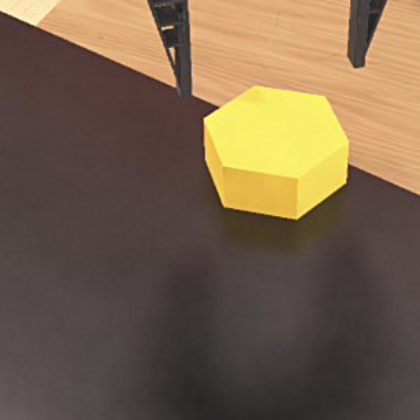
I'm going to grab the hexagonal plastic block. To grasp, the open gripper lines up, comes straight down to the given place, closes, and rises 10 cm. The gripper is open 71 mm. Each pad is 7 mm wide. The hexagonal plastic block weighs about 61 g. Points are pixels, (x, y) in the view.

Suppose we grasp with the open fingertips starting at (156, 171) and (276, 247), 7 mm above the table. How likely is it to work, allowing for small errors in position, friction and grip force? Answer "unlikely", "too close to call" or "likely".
unlikely
